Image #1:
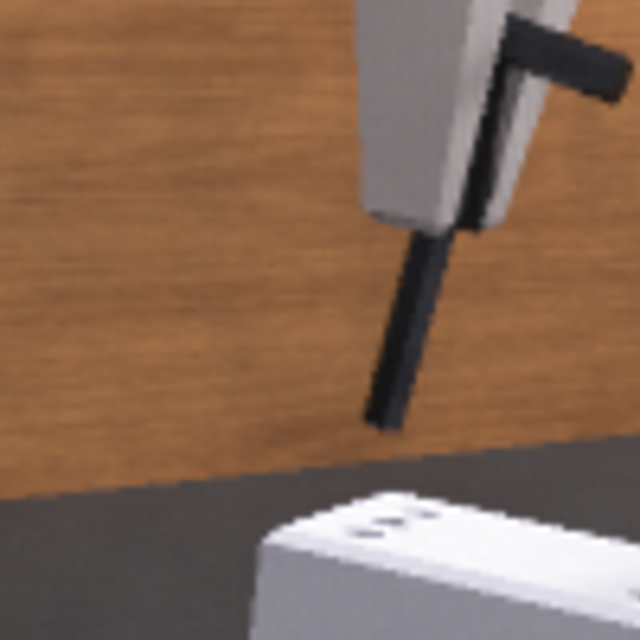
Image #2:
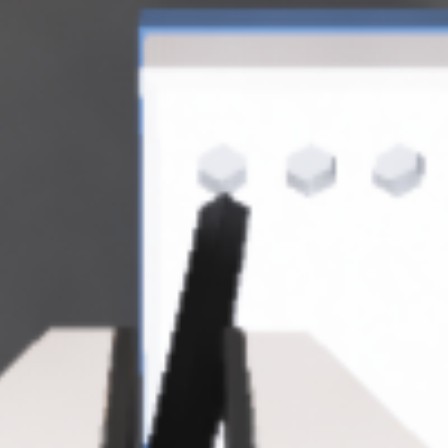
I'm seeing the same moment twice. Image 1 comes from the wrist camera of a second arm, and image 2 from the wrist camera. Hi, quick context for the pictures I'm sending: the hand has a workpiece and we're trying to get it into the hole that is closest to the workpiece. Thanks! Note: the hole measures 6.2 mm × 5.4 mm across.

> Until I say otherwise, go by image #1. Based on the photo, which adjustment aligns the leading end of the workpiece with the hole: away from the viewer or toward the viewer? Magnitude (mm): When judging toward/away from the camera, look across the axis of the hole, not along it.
away, 0.2 mm
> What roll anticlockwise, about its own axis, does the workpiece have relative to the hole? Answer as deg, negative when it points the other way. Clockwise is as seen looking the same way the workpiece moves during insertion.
0.0
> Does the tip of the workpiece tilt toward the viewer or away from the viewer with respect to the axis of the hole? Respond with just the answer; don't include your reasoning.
away
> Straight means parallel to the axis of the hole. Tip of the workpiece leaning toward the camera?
No
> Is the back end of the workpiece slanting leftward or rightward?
It slants rightward.
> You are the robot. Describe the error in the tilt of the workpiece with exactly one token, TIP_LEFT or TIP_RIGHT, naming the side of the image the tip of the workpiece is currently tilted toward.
TIP_LEFT
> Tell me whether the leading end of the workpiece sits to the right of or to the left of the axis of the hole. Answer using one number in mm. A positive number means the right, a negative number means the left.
+0.5
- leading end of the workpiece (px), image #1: (380, 425)
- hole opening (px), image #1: (363, 532)
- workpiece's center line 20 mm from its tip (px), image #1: (420, 276)
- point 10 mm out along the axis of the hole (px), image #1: (372, 456)
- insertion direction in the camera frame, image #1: [-0.15, 0.96, 0.25]
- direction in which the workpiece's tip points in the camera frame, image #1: [-0.28, 0.87, 0.40]
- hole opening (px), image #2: (222, 170)
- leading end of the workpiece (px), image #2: (225, 217)
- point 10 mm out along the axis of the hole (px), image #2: (224, 199)
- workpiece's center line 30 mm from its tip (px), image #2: (192, 392)
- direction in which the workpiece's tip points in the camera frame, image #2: [0.11, -0.57, 0.82]
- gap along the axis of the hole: 14.1 mm
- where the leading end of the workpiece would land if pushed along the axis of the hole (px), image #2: (222, 176)
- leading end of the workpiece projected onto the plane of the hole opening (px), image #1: (367, 533)
